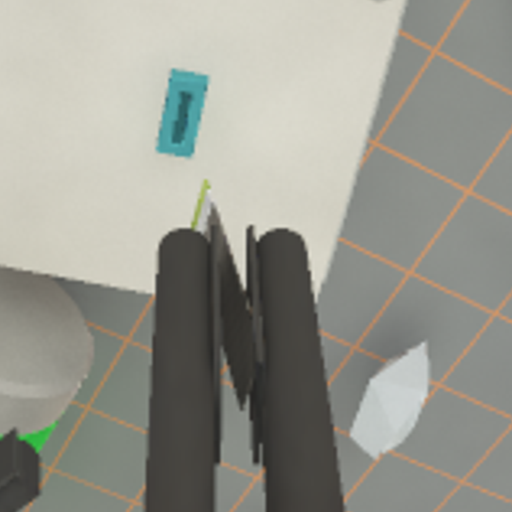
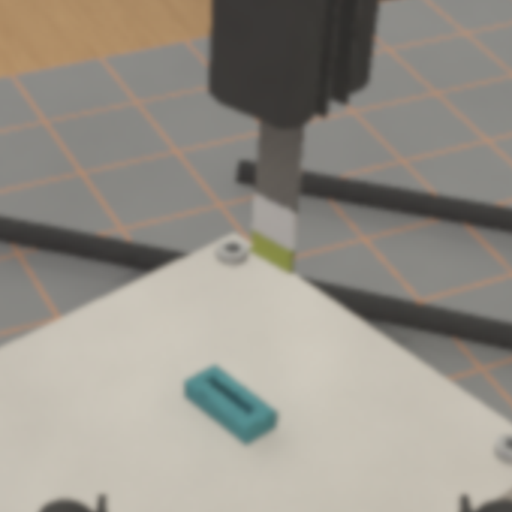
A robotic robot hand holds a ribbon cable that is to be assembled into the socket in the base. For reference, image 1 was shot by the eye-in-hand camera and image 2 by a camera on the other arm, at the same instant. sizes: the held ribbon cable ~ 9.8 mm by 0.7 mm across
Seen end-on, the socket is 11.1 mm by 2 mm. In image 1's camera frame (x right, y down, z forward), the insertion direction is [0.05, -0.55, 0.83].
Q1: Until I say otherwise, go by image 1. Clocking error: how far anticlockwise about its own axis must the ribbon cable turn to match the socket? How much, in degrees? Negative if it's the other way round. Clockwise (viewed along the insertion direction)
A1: +4.2

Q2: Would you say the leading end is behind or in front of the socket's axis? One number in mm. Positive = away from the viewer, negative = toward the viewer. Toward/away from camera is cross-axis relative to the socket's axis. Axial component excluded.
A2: +2.9

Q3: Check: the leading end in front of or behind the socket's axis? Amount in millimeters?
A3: behind, 2.9 mm

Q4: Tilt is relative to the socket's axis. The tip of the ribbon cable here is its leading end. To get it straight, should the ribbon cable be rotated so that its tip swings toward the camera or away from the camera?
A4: Toward the camera

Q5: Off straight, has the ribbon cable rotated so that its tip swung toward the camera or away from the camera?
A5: Away from the camera

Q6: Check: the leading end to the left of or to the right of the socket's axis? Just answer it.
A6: right

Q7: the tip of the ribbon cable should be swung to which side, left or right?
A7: right

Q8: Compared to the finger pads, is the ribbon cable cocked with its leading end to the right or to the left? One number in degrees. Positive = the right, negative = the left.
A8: -7.1

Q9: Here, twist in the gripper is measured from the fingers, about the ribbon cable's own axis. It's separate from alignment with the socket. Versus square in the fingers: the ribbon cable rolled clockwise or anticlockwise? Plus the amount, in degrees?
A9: clockwise, 14.7 degrees
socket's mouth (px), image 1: [181, 119]
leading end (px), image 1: [198, 205]
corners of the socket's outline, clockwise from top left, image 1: [181, 92], [191, 94], [181, 145], [171, 143]
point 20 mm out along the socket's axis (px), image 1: [174, 169]
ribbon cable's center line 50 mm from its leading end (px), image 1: [244, 356]
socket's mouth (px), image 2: [230, 394]
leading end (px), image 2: [271, 262]
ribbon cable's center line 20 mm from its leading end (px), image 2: [280, 138]
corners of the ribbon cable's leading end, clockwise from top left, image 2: [250, 252], [253, 251], [293, 273], [289, 274]
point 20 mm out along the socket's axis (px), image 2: [235, 300]
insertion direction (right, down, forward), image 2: [-0.04, 0.68, 0.74]
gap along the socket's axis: 26.4 mm
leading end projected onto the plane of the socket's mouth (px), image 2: [262, 389]
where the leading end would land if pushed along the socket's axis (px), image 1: [205, 135]
